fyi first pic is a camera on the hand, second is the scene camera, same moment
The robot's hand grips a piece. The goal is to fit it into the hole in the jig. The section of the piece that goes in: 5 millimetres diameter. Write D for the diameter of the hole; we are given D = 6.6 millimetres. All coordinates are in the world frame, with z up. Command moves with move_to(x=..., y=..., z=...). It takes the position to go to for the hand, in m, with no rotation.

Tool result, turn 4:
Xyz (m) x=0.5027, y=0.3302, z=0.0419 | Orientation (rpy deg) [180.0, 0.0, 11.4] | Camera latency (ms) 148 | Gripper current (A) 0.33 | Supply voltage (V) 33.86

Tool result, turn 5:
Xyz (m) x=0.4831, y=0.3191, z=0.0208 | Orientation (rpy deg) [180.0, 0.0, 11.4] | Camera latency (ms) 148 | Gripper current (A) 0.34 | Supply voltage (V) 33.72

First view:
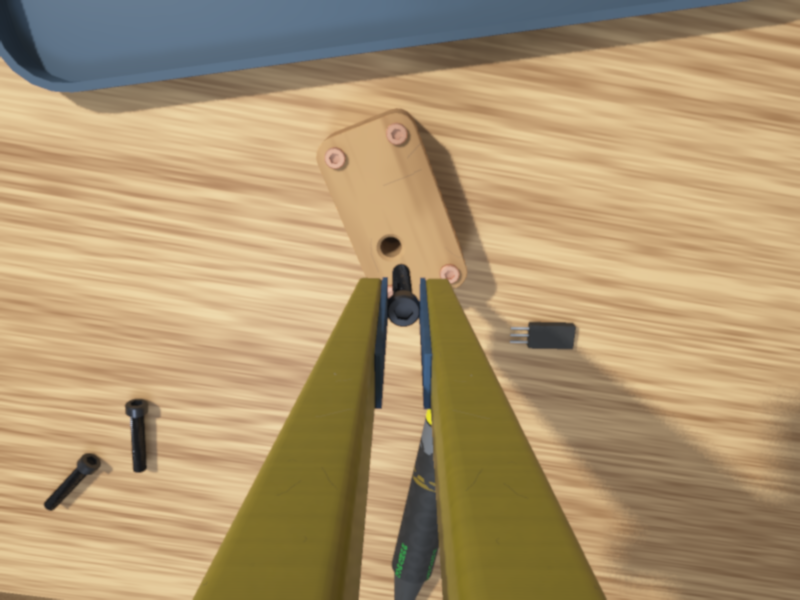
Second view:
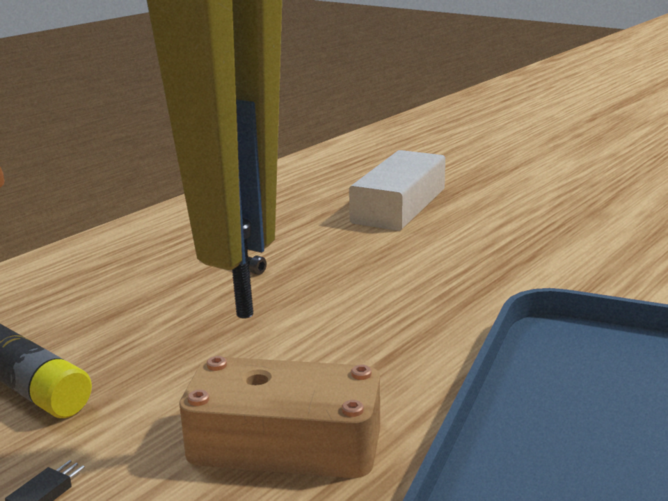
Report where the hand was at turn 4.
x=0.5027, y=0.3302, z=0.0419

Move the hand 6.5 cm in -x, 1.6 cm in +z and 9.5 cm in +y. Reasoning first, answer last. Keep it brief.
Now at x=0.4831, y=0.3191, z=0.0208
Move by x=-0.0650, y=0.0950, z=0.0160
x: 0.4831 - 0.0650 = 0.4181
y: 0.3191 + 0.0950 = 0.4141
z: 0.0208 + 0.0160 = 0.0368
Answer: move_to(x=0.4181, y=0.4141, z=0.0368)
